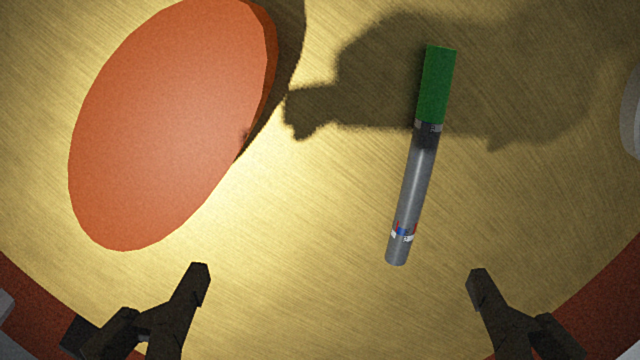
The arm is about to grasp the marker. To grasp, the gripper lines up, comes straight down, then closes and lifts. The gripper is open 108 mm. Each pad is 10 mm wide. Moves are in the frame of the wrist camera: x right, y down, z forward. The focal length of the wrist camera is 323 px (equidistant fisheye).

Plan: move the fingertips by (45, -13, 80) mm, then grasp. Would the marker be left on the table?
No.

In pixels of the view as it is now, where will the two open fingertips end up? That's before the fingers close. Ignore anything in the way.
(319, 219) and (476, 221)

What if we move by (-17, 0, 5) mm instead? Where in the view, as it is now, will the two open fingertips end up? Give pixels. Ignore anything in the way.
(178, 265) and (427, 276)

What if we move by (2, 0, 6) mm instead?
(218, 267) and (465, 272)

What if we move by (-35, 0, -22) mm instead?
(111, 277) and (403, 301)

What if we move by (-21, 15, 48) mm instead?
(204, 272) and (394, 281)
